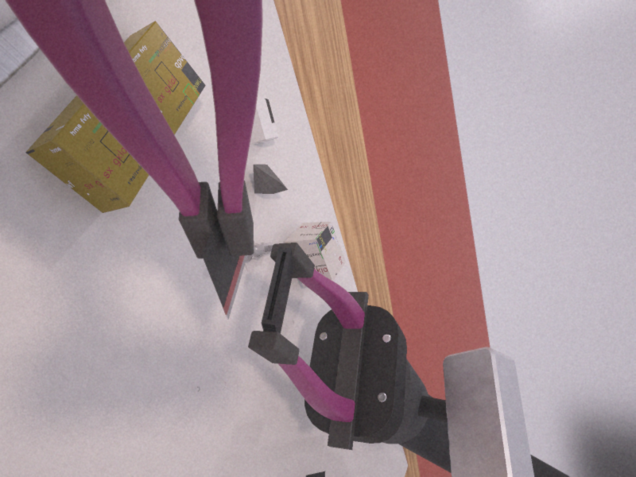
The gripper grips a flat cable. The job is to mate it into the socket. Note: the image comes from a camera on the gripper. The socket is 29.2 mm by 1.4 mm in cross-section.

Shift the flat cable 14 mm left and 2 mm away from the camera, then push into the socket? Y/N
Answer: No. That move goes the wrong way. Swing the flat cable's back end 2° toward the camera, pivoting on its tip. Move the flat cable 14 mm right and 2 mm away from the camera. Then slide it straight in.

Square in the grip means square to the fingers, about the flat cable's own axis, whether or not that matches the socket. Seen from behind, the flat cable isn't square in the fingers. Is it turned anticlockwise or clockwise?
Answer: clockwise
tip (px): (238, 282)
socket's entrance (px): (277, 283)
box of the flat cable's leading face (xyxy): [227, 251, 248, 317]
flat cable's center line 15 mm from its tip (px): (232, 262)
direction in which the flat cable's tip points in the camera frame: [-0.02, 0.54, 0.84]
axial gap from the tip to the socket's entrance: 12 mm
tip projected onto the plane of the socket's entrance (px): (243, 296)
